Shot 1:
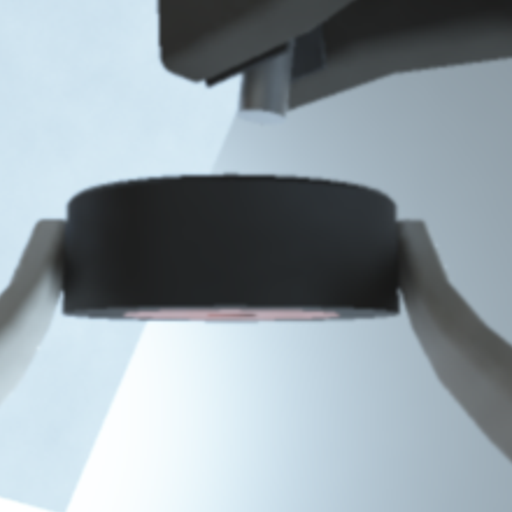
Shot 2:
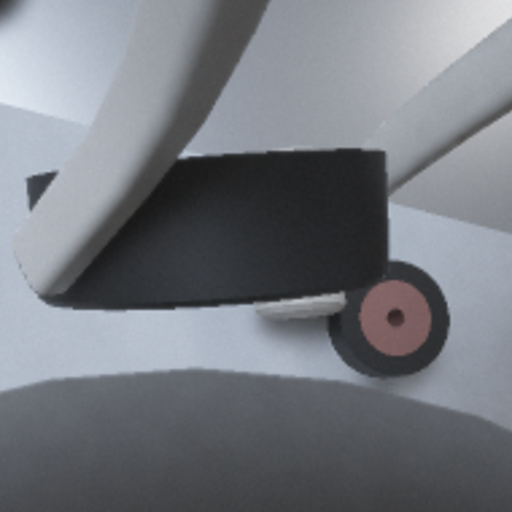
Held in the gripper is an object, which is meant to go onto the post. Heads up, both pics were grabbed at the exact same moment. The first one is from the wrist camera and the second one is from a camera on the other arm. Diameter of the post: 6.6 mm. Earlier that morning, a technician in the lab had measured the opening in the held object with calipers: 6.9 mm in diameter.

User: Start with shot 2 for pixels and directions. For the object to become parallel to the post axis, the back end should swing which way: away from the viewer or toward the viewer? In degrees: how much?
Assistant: 4° away
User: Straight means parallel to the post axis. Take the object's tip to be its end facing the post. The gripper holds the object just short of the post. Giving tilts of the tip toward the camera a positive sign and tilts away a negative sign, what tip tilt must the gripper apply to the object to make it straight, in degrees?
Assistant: +4°
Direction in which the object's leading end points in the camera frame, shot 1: [0.00, -0.97, 0.24]
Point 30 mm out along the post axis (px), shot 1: (234, 349)
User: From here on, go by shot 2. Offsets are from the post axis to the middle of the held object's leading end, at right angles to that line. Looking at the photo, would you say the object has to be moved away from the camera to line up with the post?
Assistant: No
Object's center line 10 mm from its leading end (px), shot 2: (207, 204)
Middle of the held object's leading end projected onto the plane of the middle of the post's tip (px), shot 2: (210, 383)
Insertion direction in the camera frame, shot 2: [-0.02, 1.00, 0.10]
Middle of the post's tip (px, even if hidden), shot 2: (197, 385)
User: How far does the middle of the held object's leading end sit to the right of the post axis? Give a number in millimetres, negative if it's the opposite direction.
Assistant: 1.6
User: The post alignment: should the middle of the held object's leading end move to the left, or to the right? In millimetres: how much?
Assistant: 1.6 mm left
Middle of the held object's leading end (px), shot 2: (212, 287)
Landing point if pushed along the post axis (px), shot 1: (242, 115)
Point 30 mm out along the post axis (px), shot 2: (202, 131)
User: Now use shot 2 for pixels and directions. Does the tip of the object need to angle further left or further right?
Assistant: Further left
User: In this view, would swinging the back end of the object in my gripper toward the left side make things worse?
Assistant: Yes
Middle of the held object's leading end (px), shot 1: (232, 202)
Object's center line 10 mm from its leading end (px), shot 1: (231, 280)
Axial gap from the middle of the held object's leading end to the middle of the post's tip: 11.8 mm
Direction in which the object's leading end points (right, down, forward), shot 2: [0.07, 0.98, 0.17]
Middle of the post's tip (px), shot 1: (261, 117)
